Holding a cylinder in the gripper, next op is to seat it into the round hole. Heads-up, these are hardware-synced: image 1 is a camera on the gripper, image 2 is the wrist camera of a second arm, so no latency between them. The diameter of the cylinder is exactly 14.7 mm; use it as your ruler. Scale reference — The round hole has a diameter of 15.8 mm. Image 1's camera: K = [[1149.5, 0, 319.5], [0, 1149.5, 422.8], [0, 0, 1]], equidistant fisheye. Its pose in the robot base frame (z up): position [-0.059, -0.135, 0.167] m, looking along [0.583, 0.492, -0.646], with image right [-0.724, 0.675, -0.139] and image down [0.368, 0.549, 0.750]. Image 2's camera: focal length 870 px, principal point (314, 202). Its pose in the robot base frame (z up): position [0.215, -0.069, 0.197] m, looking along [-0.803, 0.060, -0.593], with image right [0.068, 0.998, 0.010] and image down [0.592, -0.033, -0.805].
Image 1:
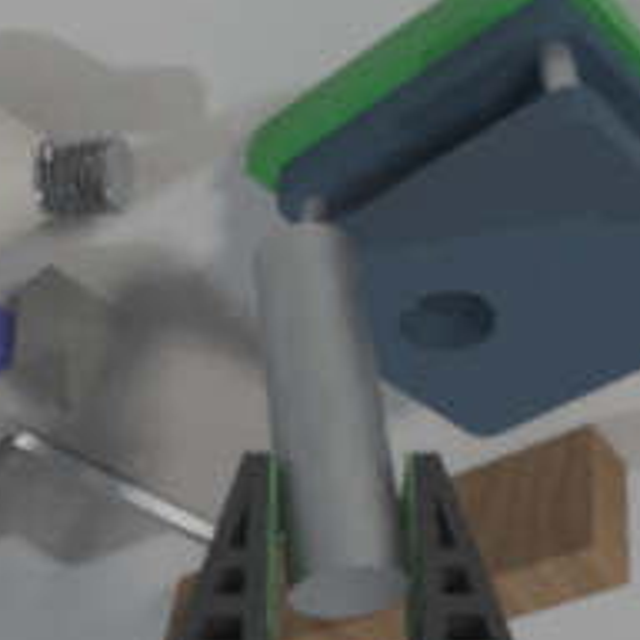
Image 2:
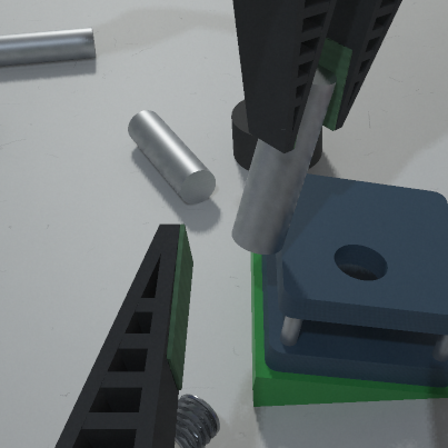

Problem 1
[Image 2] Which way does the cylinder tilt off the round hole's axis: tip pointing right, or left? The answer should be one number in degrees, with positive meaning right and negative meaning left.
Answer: -3

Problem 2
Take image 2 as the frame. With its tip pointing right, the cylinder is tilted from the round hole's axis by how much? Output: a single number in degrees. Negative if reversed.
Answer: -3
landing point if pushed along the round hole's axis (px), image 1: (305, 231)
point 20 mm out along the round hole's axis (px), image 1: (456, 430)

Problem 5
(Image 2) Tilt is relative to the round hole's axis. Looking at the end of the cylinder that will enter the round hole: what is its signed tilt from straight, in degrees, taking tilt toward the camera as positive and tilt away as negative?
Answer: 5°
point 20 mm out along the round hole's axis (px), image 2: (378, 206)
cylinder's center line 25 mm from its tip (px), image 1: (325, 406)
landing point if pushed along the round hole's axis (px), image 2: (254, 252)
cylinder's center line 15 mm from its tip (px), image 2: (271, 193)
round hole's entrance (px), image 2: (361, 262)
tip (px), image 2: (257, 238)

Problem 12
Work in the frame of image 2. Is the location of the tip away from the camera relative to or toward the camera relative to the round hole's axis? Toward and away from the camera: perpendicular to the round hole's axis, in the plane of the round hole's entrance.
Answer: toward
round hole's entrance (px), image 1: (447, 322)
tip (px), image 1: (305, 257)

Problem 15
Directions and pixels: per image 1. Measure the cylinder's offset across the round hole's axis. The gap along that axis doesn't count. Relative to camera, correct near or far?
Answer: Far
